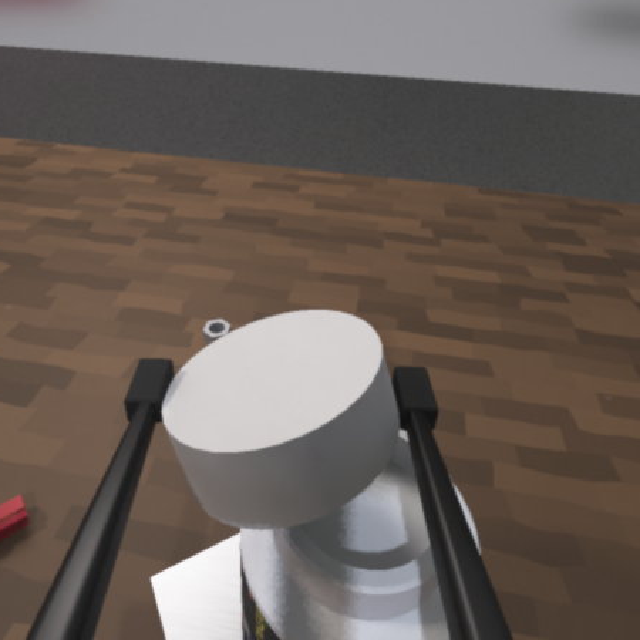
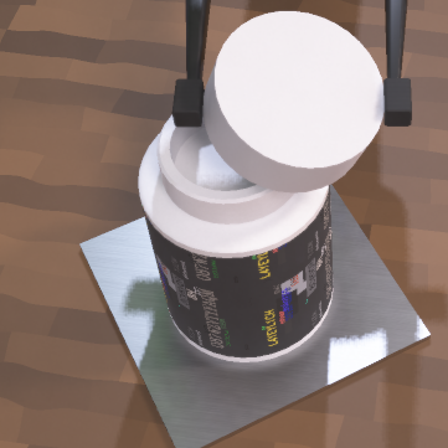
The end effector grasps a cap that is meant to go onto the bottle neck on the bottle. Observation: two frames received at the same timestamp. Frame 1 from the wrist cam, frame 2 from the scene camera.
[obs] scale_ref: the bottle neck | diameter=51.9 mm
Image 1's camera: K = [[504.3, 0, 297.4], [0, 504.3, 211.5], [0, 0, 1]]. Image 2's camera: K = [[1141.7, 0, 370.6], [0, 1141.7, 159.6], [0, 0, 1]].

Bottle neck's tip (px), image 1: (364, 487)
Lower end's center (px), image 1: (293, 434)
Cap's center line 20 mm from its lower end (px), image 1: (272, 370)
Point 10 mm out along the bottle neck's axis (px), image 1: (368, 464)
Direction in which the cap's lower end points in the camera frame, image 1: [0.26, 0.93, 0.26]
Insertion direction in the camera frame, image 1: [-0.04, 0.88, 0.48]
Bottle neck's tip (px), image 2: (229, 142)
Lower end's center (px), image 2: (285, 115)
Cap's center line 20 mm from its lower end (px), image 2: (300, 88)
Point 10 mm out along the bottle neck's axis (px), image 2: (227, 124)
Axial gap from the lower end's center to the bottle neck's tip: 18 mm
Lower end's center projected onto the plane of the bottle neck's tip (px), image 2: (288, 148)
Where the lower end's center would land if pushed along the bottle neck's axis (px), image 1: (290, 476)
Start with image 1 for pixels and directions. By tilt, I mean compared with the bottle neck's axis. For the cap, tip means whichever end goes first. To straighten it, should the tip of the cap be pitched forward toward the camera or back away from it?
The tip should be pitched back away from the camera.
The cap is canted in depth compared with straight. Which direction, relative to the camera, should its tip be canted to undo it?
Away from the camera
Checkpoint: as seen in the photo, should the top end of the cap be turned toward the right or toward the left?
right
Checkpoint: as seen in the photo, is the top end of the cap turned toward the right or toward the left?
left
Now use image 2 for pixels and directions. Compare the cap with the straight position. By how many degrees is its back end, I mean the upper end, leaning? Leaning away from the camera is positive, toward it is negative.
-15°
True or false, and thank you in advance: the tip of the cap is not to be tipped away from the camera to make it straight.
True
